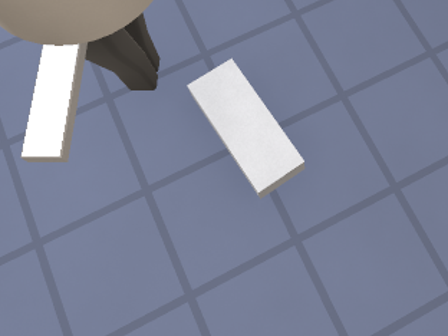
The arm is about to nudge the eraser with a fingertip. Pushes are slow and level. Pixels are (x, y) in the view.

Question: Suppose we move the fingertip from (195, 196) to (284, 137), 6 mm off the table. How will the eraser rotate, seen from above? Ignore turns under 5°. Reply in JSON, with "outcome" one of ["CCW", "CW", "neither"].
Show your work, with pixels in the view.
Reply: In the view, it goes mostly right.
The center of mass is at (245, 127).
The push's line passes below the center of mass.
Pushing right, below the center of mass, turns it counterclockwise.
Answer: {"outcome": "CCW"}
